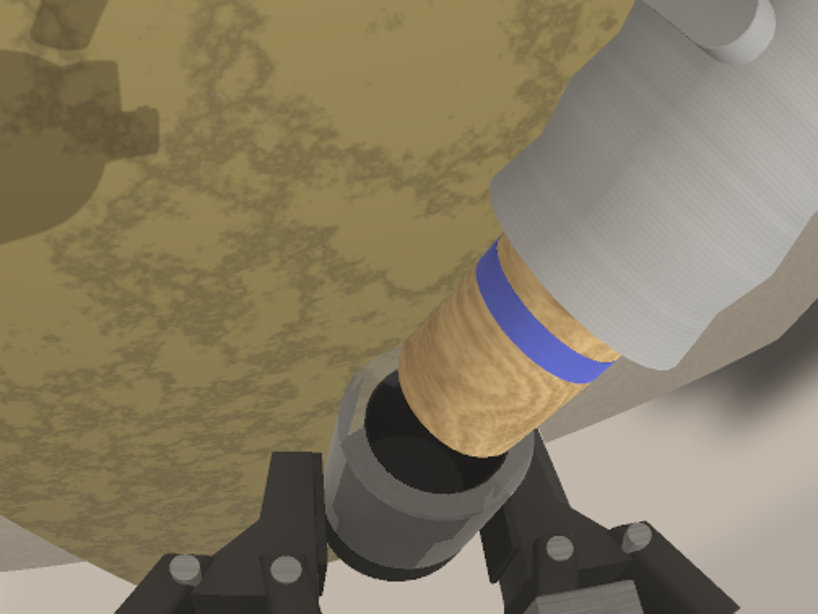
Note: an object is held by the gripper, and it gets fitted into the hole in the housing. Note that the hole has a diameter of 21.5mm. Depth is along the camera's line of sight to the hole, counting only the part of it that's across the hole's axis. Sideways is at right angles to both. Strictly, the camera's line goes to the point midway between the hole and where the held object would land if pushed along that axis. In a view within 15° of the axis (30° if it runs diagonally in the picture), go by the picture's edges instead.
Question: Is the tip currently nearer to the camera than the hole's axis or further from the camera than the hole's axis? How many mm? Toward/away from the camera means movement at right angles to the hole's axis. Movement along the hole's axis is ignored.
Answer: Nearer, 2.9 mm
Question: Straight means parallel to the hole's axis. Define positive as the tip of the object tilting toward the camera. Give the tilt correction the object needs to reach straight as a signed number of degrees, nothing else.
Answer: -19
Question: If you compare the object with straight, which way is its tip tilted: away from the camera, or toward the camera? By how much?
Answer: Toward the camera, 19 degrees
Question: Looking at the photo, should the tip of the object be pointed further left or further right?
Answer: It should be pointed further right.
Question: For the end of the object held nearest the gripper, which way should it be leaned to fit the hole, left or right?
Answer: left
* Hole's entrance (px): (439, 424)
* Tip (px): (457, 395)
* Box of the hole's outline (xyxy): [367, 363, 508, 491]
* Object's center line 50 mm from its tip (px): (743, 88)
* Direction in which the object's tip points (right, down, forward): [-0.46, 0.71, 0.54]
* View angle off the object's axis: 56 deg
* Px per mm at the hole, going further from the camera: 5.8
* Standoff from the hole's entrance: 13.1 mm
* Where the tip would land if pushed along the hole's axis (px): (433, 440)
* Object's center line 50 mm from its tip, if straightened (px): (602, 44)
